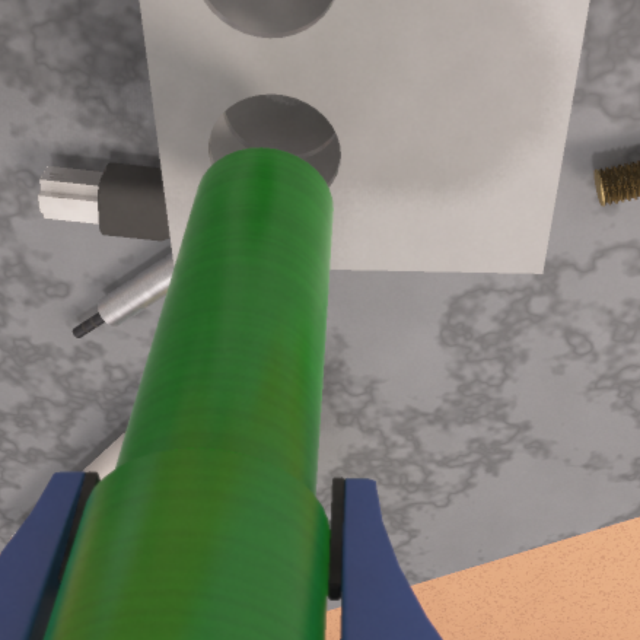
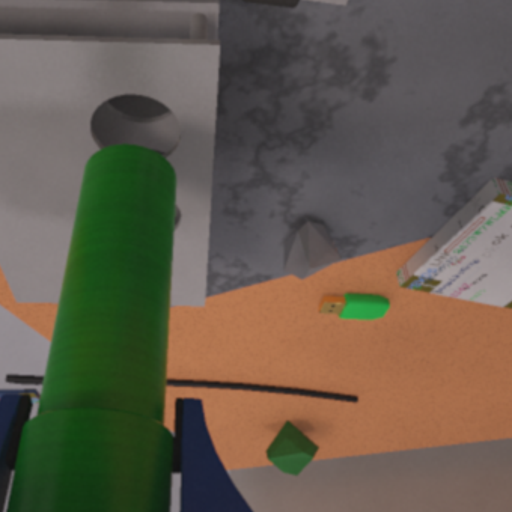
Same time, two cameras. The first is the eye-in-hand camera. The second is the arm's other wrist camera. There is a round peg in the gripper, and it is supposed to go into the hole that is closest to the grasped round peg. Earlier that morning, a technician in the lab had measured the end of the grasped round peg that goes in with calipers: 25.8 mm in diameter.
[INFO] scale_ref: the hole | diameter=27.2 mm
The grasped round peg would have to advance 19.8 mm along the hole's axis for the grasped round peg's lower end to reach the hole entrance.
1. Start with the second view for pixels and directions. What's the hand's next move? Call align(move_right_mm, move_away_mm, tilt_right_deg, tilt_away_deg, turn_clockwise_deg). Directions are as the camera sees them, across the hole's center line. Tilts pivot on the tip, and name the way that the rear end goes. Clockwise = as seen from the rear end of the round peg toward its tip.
align(-0.1, 0.1, 0, 0, 0)

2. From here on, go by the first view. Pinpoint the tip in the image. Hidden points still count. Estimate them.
(264, 207)

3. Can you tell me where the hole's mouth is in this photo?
(274, 154)

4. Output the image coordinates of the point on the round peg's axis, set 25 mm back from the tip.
(250, 291)

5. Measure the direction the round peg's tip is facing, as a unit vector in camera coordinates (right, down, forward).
[0.00, -0.58, 0.81]

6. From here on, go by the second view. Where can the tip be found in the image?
(130, 179)

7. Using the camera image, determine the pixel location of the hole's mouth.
(135, 131)

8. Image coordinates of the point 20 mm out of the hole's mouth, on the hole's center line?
(130, 179)

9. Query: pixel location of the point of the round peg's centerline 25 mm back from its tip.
(121, 250)

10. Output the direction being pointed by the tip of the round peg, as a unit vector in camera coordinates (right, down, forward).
[0.01, -0.80, 0.60]

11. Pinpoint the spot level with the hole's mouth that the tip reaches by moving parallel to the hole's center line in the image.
(136, 131)

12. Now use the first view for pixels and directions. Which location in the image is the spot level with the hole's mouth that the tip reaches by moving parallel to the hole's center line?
(274, 154)
